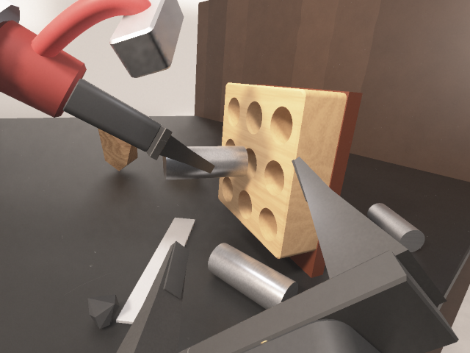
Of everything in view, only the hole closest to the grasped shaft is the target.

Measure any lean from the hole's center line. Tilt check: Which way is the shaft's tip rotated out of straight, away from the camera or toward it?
The tip is rotated 6° toward the camera.
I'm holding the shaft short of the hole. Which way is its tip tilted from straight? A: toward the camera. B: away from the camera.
A
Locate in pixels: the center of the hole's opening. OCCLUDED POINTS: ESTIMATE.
[249, 163]
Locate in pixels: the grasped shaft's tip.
[242, 161]
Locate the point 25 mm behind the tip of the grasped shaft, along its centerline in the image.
[218, 161]
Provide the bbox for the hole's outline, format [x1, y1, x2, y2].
[241, 148, 256, 178]
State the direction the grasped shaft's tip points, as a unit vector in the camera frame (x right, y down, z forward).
[0.94, -0.05, 0.34]
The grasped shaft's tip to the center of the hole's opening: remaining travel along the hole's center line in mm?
7.8 mm
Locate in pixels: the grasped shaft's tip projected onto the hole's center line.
[242, 163]
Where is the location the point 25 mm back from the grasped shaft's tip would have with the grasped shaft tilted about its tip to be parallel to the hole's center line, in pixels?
[219, 162]
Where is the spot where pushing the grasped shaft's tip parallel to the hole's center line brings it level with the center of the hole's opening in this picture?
[249, 160]
